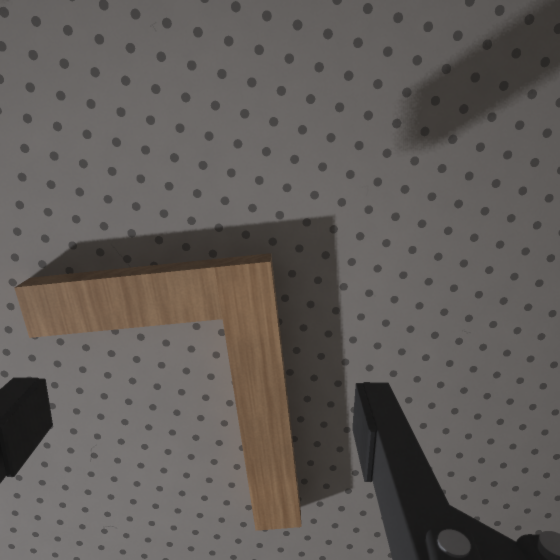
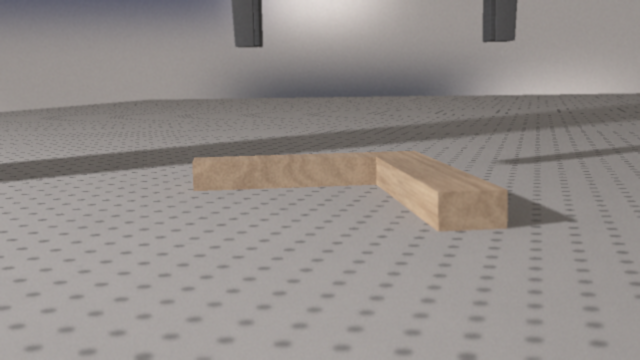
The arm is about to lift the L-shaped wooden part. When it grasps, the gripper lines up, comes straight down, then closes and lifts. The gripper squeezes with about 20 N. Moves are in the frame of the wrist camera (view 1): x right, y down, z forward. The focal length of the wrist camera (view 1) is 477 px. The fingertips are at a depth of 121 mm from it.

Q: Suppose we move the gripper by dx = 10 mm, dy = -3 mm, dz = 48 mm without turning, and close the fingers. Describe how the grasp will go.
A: It's held firmly, and lifts cleanly.

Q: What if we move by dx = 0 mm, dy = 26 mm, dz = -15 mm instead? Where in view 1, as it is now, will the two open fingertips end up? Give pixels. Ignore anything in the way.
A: (17, 537) and (364, 542)

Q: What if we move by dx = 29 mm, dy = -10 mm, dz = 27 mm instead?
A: (185, 348) and (434, 351)

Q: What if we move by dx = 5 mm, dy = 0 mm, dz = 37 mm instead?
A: (118, 372) and (350, 376)
